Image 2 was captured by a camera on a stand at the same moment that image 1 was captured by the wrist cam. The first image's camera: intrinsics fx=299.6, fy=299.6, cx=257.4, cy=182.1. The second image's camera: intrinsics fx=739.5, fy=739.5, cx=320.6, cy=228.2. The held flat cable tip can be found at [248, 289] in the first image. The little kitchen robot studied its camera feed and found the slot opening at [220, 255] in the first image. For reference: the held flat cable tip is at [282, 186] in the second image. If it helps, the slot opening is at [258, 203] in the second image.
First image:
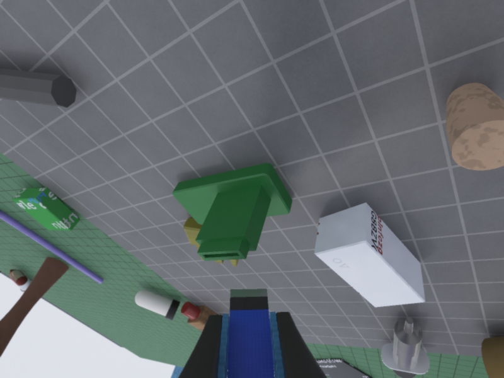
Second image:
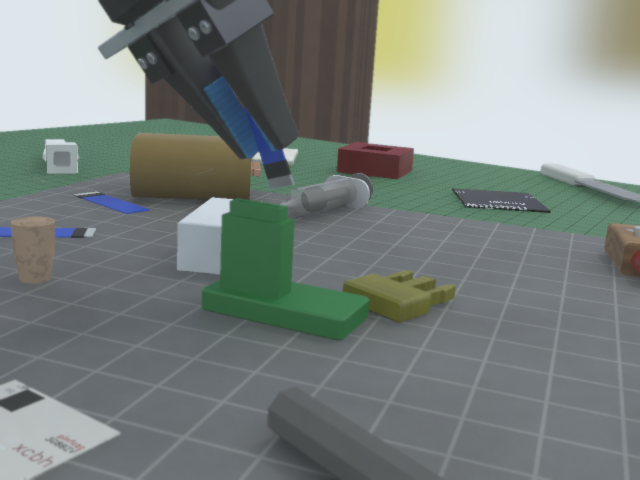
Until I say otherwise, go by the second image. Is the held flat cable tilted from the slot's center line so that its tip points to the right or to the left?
Right

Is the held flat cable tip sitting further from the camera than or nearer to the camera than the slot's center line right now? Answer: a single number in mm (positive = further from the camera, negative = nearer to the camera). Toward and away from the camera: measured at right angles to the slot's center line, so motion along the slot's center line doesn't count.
21

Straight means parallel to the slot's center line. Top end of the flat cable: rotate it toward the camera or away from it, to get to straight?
Toward

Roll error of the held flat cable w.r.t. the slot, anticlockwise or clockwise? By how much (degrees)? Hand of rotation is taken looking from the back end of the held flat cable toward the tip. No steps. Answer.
Clockwise, 28 deg
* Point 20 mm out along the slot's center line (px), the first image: [202, 304]
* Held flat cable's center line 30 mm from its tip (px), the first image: [250, 361]
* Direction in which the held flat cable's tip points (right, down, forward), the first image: [-0.05, -0.54, 0.84]
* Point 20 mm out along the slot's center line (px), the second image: [260, 148]
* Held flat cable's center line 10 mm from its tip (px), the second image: [274, 162]
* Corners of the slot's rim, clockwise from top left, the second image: [236, 200], [239, 199], [281, 206], [278, 207]
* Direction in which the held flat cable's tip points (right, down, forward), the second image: [0.30, 0.94, 0.15]
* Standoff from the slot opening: 2 mm
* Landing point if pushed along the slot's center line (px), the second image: [282, 192]
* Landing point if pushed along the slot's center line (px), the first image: [250, 284]
